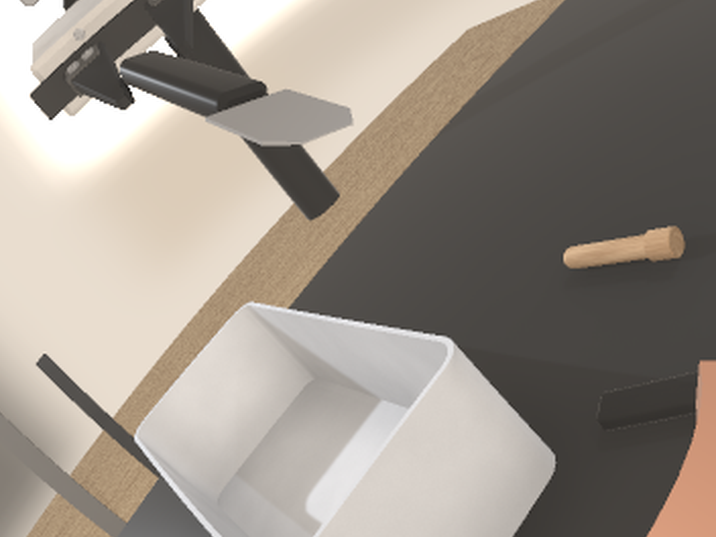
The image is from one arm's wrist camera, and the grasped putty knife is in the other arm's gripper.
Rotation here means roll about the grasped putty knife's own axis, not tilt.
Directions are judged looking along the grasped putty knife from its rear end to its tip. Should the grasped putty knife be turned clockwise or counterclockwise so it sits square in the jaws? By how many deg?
Clockwise, 29°
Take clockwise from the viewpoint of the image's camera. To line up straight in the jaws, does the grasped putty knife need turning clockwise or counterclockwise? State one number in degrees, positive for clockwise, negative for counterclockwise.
-29
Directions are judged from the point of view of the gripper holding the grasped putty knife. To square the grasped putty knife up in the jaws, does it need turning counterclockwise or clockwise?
Clockwise
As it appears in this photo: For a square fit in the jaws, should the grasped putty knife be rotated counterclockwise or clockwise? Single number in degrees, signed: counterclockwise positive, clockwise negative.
29
